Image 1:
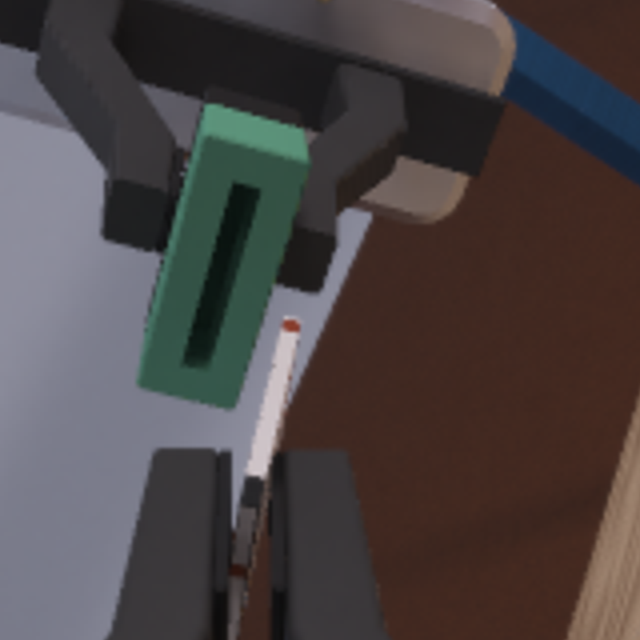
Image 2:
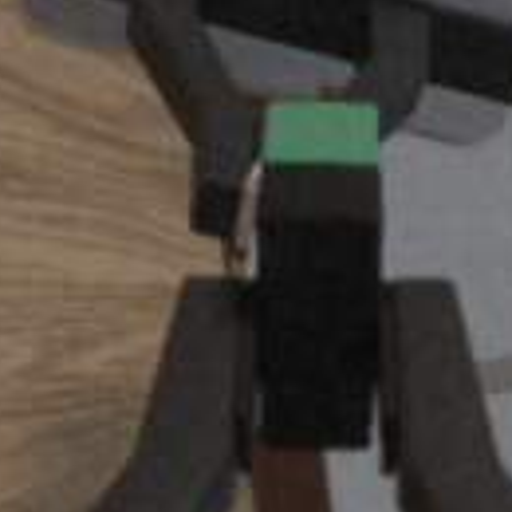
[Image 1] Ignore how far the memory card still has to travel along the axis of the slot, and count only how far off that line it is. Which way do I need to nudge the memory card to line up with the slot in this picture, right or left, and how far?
Left, 7.3 mm

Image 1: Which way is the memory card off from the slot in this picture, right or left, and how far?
Right, 7.3 mm

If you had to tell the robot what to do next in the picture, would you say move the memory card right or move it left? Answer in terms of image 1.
I'd say move it left.

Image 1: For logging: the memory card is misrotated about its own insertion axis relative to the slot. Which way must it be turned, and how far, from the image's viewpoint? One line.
clockwise 8.5 degrees

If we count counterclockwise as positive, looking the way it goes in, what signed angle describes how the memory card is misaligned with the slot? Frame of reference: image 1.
8.5°

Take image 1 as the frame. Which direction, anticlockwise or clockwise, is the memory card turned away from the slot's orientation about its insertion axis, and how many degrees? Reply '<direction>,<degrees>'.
anticlockwise,8.5

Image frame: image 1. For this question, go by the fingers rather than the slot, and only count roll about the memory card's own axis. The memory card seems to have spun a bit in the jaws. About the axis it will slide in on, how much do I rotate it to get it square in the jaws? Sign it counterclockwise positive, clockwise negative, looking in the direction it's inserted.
5.7°

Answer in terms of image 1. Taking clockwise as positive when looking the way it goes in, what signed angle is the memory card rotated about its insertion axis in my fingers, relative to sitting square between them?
5.7°

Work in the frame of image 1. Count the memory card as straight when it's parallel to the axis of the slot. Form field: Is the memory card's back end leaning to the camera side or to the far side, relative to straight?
The back end leans 12.6° to the far side.

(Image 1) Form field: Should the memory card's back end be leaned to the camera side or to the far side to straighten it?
The back end should be leaned 12.6° to the camera side.

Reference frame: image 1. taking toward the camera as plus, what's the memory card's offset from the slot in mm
-13.6 mm

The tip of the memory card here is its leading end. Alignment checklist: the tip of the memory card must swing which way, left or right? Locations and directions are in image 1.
left

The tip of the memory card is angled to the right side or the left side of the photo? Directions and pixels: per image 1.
It is angled to the right side.

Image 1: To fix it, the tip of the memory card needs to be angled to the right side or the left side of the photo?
It needs to be angled to the left side.
